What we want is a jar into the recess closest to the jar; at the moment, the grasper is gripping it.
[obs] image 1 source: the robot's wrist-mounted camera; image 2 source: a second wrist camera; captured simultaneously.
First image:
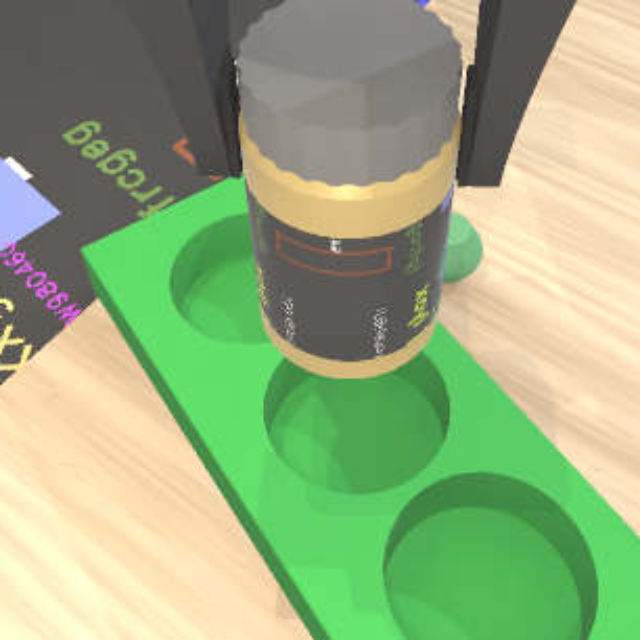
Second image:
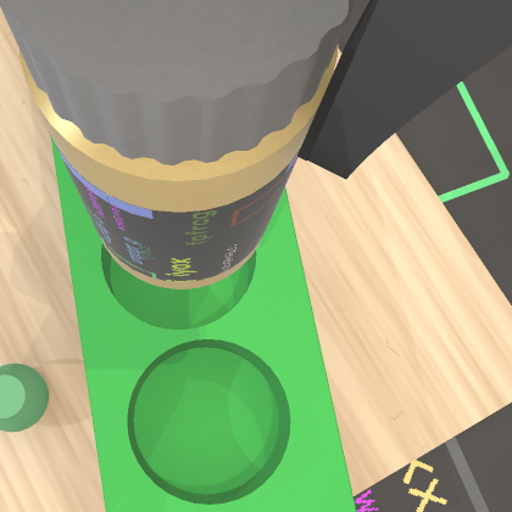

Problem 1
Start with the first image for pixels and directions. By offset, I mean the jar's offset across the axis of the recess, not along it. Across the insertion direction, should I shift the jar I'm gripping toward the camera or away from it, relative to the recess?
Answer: I should shift it toward the camera.

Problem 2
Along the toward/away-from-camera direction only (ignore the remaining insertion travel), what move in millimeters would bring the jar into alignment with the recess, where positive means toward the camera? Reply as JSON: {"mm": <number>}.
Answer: {"mm": 1.1}

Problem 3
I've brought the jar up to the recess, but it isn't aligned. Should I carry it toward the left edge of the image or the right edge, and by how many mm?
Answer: The right edge, 1.7 mm
